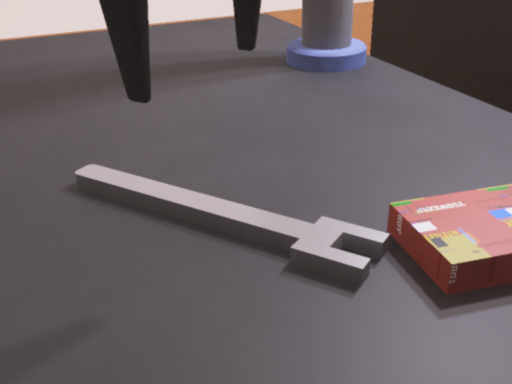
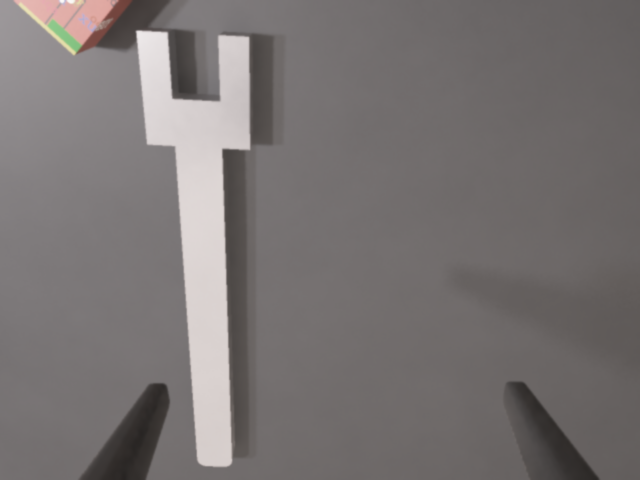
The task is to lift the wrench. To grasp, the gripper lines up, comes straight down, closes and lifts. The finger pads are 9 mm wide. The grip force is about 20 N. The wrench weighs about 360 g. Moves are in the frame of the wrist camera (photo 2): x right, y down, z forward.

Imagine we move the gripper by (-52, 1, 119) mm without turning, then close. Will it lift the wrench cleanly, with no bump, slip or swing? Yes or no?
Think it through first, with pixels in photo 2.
Open fingertips: (124, 326) and (304, 325)
Their height above the table: 6 mm
Way in: clear.
The fingers overlap it by 4 mm from their tips.
Width at the pads: 17 mm
Once gripped, the pads press on it head-on.
Weight: about 360 g
Center of mass: (207, 267), 30 mm horizontally from the middle of where it's gripped
The pads can hold that.
Answer: Yes
